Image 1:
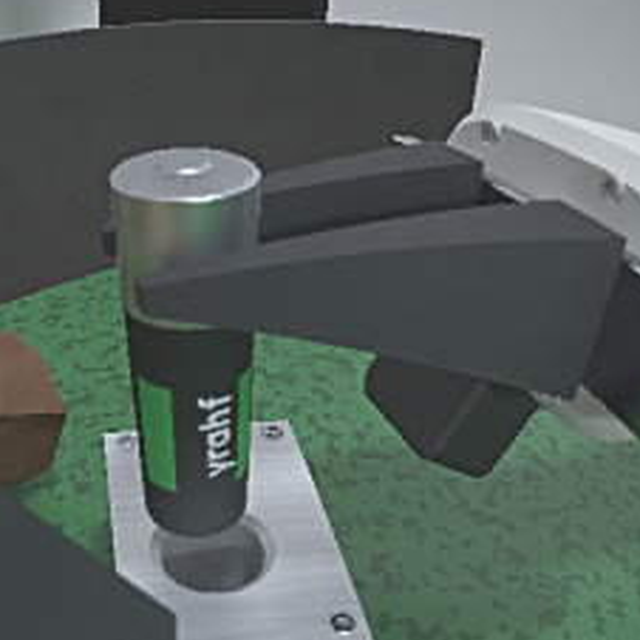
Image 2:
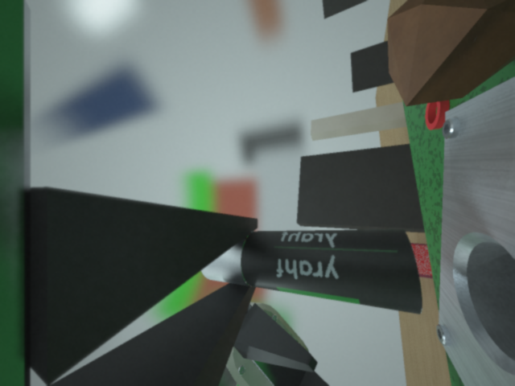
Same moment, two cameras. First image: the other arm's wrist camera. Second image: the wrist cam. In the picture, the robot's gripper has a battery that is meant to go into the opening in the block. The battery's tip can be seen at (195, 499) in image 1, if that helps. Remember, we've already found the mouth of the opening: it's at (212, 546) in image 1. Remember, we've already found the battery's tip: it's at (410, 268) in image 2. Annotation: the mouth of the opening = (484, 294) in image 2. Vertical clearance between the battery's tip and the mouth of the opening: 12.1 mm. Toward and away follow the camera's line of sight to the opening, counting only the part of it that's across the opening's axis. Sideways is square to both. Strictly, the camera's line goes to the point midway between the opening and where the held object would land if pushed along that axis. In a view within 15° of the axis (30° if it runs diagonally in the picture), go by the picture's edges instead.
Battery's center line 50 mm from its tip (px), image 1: (188, 286)
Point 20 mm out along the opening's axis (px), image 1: (216, 475)
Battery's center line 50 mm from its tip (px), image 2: (253, 257)
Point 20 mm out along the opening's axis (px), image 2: (378, 278)
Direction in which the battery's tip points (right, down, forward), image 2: [0.86, -0.12, -0.50]
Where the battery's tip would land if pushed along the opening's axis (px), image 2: (475, 276)
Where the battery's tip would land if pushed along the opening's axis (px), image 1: (195, 541)

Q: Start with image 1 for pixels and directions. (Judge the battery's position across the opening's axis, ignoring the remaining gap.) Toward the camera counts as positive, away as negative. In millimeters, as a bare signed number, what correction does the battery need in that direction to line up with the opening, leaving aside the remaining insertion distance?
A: 1.4

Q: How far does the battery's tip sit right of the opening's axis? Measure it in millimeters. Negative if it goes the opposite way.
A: -3.8

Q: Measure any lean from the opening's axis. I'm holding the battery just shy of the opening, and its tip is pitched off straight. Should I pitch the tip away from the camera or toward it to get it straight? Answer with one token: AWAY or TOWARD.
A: TOWARD

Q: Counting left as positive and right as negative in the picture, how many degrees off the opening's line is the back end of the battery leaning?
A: 2°

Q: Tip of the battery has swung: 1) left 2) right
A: 2

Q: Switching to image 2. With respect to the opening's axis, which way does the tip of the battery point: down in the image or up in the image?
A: Up

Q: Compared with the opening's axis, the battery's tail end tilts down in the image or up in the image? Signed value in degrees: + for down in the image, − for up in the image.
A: 3

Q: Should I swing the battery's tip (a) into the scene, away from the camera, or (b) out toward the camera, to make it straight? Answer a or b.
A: a
